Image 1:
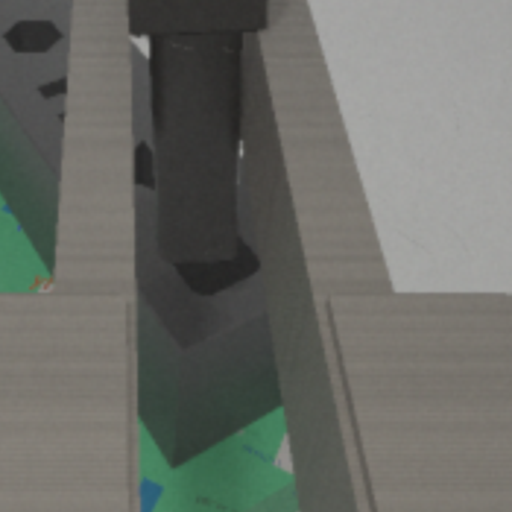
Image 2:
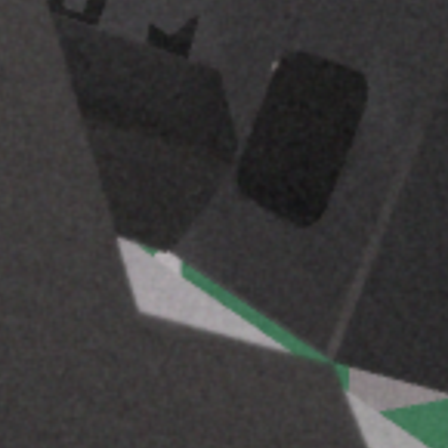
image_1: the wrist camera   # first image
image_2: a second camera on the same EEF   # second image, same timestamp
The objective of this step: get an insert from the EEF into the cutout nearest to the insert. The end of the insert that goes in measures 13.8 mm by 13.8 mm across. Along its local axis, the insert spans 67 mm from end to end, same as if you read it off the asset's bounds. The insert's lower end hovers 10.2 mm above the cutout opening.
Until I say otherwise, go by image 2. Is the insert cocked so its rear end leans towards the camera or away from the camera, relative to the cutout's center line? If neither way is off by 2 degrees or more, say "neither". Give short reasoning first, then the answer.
If it were straight, the insert would be seen about 58° from end-on
It's seen about 66° from end-on
Its rear end leans 66 - 58 = 8° away from the camera, so its tip points towards the camera
Answer: Away
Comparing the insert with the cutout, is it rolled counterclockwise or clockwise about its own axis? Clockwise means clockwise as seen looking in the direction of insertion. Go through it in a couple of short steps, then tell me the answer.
Across its tip, its midline runs from x=152, y=211 to x=228, y=105
Matched to the cutout, that would run from x=161, y=230 to x=217, y=88
So it's rolled about 30° clockwise
Answer: Clockwise
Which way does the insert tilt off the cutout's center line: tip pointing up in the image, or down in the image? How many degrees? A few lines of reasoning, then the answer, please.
Tip at x=189, y=159
10 mm back along its center line: x=87, y=125
If it were straight, that would be at x=93, y=130
The difference has a component of 3.2 px up in the image
At about 11.15 px/mm, that's 3.2 / 11.15 = 0.3 mm
Its rear end leans asin(0.3 / 10) = 2° that way, so its tip points down in the image
Answer: Down, 2 degrees
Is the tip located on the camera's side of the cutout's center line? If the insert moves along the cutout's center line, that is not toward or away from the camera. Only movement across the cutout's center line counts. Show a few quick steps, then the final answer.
Image 2: tip at x=189, y=159, cutout at x=296, y=135
Image 1: tip at x=195, y=233, cutout at x=211, y=254
Let g be the gap along the axis, d the offset away from image 2's camera, and s the offset downward in image 2
s ≈ 5.0 mm
In image 2 it looks 7.9 mm out along the axis: 0.82 g + 0.57 d - 0.01 s = 7.9
In image 1 it looks -3.1 mm across the axis (right is positive): -0.7 d - 0.71 s = -3.1
Solving: g = 10.1 mm, d = -0.6 mm
Answer: Yes
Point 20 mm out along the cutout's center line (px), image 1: x=218, y=181
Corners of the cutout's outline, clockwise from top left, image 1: x=156, y=242, x=220, y=213, x=266, y=266, x=200, y=299
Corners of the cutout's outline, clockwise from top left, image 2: x=281, y=44, x=375, y=77, x=313, y=234, x=227, y=187
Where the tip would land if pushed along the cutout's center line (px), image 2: x=284, y=188
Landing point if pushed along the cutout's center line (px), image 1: x=192, y=269
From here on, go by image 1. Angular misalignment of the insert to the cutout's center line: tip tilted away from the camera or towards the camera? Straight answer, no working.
Towards
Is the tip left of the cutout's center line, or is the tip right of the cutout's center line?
Left
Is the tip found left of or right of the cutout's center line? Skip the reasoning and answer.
Left
